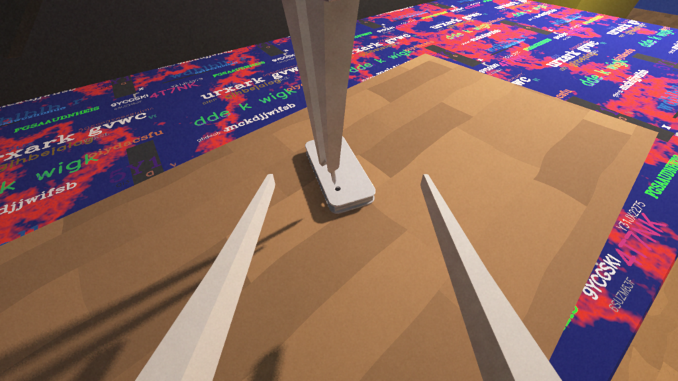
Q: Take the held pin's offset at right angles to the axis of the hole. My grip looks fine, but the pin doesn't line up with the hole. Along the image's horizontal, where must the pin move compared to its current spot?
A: To the right of it.
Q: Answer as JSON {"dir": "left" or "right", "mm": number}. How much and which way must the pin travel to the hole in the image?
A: {"dir": "right", "mm": 2}
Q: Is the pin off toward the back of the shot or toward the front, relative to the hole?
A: Toward the front
